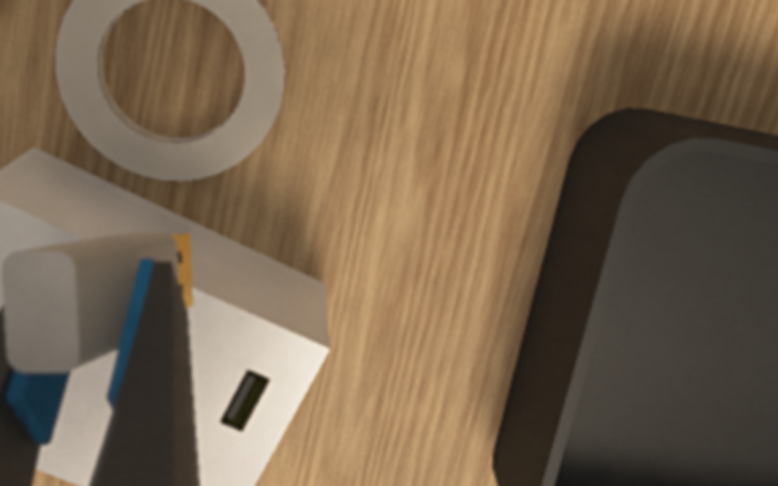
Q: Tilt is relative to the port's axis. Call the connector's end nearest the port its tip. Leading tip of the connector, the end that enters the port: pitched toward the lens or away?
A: Away

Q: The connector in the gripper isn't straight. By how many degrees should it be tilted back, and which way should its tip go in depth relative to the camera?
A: 9.0°, tip toward the camera

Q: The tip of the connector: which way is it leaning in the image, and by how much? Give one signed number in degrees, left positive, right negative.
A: -14.7°

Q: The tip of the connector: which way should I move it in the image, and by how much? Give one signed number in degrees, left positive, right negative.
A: 14.7°

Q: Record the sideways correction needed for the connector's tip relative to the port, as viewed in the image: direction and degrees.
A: Left, 14.7°

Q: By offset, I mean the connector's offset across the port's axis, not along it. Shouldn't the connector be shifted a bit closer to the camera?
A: No

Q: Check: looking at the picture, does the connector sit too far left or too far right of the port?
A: Too far left

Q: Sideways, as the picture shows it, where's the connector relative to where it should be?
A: Too far left

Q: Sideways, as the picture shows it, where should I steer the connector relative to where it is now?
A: Further right

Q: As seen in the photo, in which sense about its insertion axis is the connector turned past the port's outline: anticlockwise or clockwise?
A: anticlockwise

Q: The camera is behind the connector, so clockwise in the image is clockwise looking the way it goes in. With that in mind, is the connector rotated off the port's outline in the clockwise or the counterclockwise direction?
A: It's rotated off in the counterclockwise direction.
